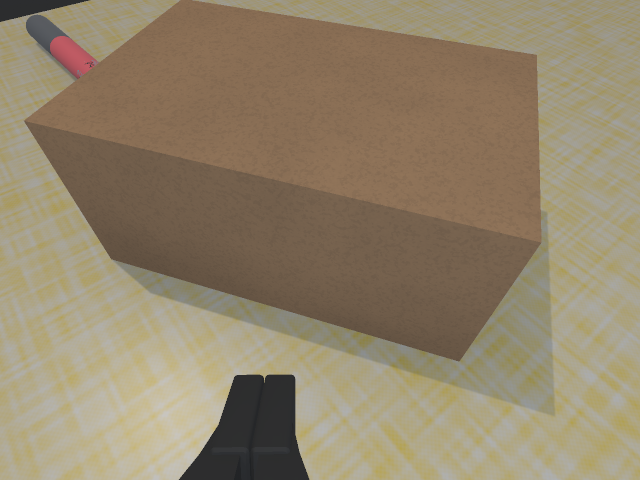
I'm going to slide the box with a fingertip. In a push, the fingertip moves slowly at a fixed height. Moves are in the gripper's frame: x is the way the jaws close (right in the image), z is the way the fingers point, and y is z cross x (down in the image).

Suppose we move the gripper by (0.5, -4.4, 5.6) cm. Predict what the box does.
It slides along with almost no turn.
